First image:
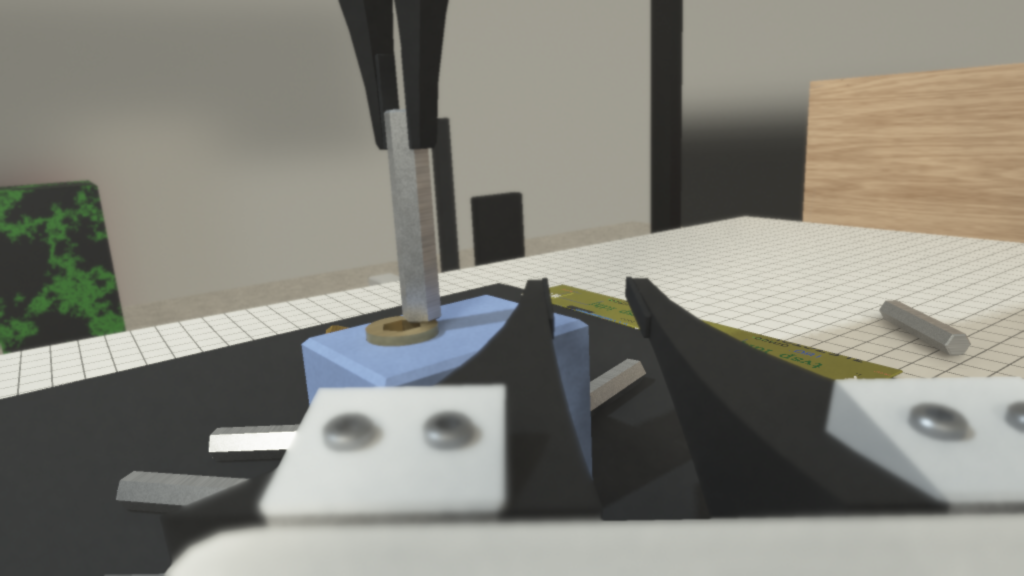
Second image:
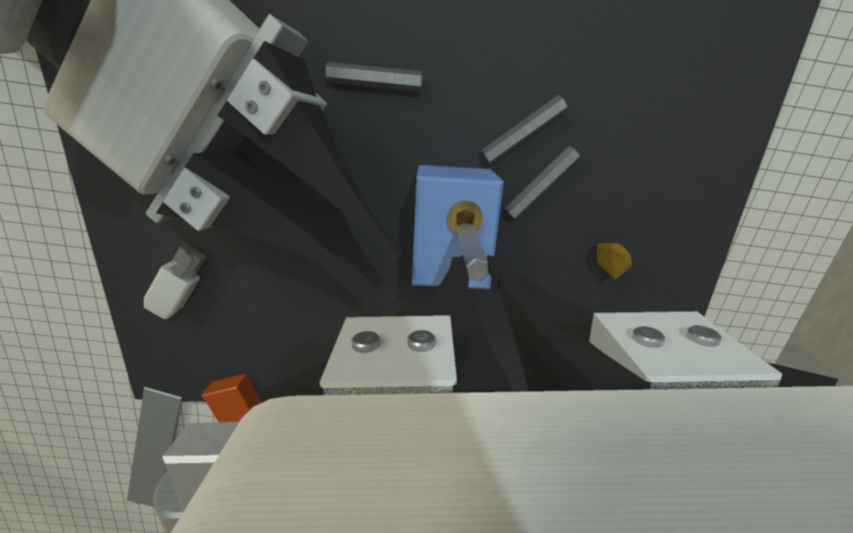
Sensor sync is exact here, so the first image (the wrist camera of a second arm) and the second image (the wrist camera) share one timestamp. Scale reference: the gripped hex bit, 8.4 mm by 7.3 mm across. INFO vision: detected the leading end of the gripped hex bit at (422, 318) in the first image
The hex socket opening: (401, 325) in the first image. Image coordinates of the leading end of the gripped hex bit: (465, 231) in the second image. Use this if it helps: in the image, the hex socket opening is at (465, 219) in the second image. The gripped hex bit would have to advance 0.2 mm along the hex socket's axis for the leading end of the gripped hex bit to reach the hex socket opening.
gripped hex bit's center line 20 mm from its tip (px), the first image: (414, 226)
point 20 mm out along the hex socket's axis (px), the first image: (392, 231)
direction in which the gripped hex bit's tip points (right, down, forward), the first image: [0.05, 0.97, 0.24]
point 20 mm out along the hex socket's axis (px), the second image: (470, 232)
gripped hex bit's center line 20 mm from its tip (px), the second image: (470, 246)
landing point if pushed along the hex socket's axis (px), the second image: (465, 231)
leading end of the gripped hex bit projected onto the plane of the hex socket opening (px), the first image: (422, 319)
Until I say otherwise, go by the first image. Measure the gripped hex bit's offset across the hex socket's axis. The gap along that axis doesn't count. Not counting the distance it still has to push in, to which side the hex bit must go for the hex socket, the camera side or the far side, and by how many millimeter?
To the camera side, 3 mm.
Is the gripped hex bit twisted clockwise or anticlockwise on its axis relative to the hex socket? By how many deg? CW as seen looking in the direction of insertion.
16° anticlockwise
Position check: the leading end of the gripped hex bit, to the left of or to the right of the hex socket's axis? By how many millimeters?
4 mm right
